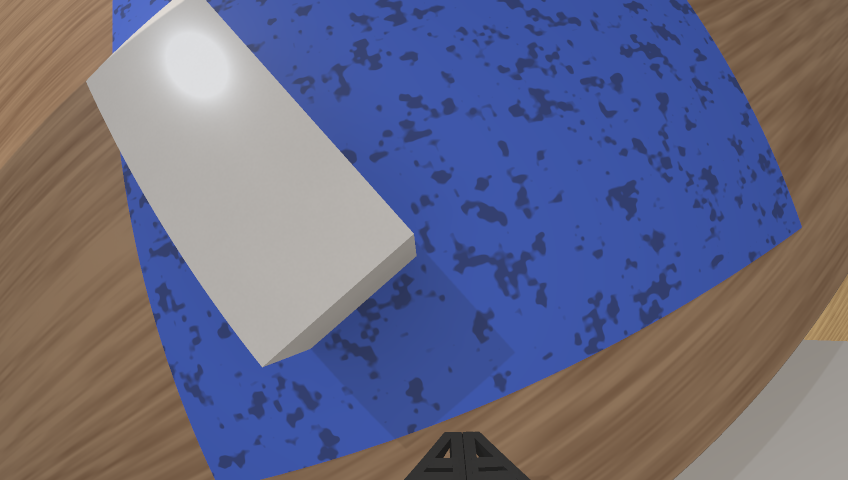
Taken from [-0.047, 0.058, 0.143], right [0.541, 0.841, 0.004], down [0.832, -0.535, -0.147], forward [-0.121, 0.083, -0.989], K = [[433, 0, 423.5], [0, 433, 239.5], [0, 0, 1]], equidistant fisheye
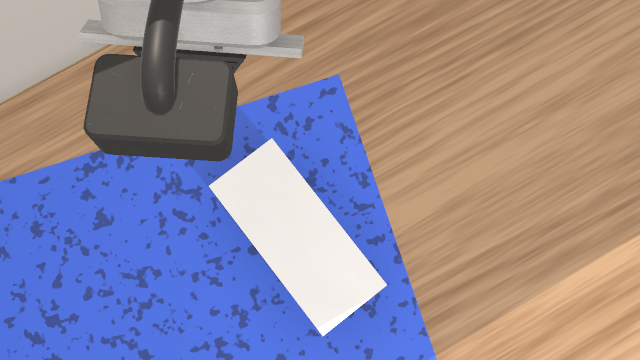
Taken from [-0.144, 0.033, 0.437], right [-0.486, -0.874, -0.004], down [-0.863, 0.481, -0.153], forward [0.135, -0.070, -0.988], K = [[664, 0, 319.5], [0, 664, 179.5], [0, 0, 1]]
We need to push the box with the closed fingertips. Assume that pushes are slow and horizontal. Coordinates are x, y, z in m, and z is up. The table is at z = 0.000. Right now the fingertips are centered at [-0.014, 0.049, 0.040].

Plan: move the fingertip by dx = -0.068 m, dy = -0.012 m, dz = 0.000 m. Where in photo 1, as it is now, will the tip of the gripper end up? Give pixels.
[273, 229]

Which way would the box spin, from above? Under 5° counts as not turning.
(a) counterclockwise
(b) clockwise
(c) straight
c

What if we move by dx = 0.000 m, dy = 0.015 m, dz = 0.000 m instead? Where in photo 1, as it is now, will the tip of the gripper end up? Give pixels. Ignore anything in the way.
[512, 403]
